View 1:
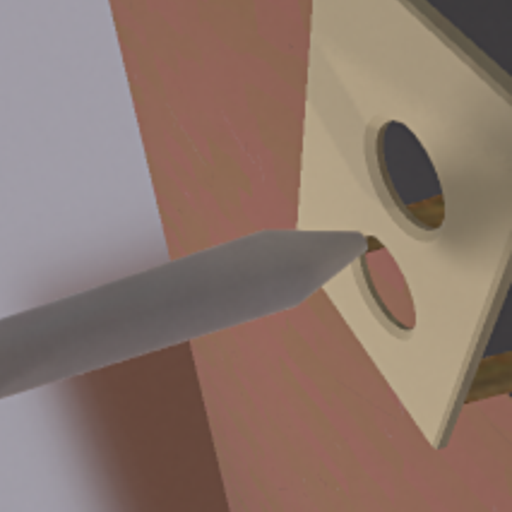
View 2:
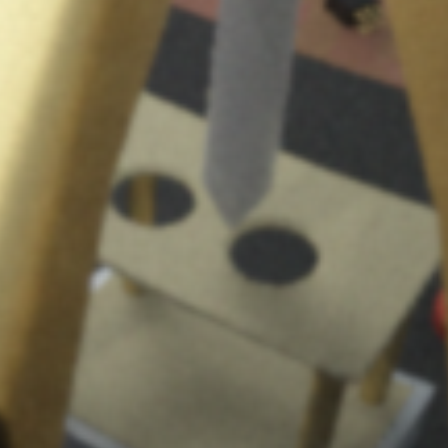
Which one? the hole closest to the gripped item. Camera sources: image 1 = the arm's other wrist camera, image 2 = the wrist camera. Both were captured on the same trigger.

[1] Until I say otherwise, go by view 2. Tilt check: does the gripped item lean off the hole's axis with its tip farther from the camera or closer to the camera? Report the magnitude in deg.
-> Farther, 1.4 deg
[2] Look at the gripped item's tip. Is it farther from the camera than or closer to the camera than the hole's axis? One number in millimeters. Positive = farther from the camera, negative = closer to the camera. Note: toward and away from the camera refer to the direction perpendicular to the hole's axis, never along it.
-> 0.6
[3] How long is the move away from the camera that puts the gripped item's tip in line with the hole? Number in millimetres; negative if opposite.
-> -0.6
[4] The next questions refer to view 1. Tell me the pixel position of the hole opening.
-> [401, 178]
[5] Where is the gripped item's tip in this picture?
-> [361, 241]
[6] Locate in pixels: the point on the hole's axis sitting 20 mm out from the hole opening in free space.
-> [212, 241]
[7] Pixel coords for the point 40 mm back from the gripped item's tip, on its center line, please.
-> [24, 351]
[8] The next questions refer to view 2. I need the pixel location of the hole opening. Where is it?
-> [274, 251]
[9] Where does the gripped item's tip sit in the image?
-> [231, 221]
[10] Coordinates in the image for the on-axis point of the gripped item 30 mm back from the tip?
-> [251, 66]
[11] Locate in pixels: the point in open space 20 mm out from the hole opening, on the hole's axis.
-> [290, 153]
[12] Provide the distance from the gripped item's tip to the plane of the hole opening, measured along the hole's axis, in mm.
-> 4.6 mm
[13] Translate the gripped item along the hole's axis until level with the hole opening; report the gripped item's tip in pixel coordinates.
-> [229, 242]
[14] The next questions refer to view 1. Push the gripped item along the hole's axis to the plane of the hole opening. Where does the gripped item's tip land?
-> [405, 227]
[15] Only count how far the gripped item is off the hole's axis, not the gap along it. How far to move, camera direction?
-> 4.0 mm toward the camera.
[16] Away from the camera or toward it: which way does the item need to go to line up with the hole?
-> toward
